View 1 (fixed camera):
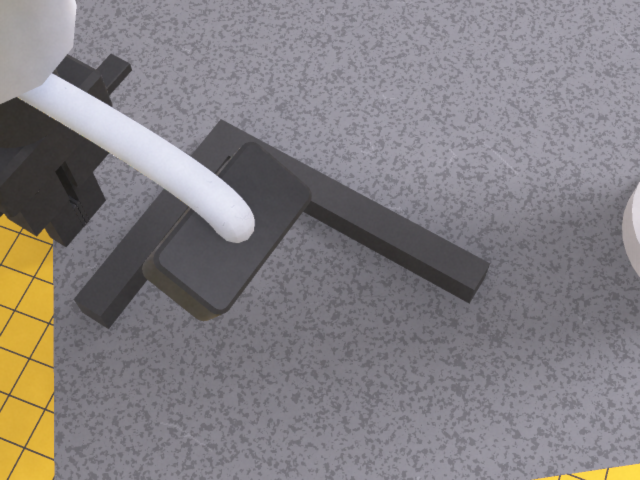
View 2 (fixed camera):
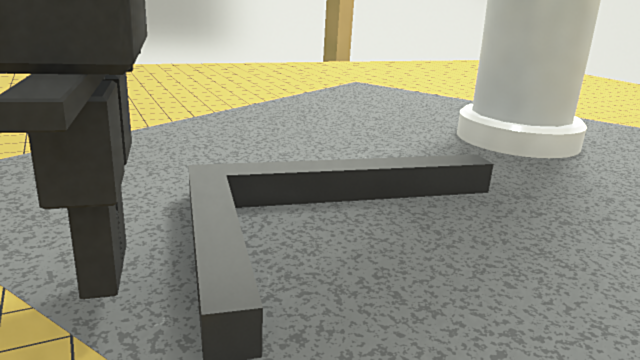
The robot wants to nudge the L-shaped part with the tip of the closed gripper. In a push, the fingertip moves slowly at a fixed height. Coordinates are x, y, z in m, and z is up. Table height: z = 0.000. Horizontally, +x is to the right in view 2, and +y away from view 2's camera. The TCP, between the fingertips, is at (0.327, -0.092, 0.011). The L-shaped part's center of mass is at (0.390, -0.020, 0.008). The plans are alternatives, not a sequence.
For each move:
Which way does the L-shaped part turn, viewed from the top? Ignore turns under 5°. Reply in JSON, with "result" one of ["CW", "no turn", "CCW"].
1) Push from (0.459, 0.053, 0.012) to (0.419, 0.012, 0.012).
{"result": "CW"}
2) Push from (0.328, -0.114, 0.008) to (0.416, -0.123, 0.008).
{"result": "CCW"}
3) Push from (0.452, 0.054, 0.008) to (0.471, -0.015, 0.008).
{"result": "CW"}
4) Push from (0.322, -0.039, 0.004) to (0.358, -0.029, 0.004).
{"result": "no turn"}
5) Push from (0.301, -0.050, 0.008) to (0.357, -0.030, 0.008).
{"result": "no turn"}
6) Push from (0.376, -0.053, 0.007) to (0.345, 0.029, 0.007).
{"result": "CW"}
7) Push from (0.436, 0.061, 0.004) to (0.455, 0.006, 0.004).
{"result": "CW"}
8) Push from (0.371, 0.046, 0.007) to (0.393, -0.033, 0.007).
{"result": "no turn"}
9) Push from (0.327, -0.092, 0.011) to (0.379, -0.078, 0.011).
{"result": "CCW"}
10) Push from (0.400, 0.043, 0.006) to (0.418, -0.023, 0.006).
{"result": "CW"}
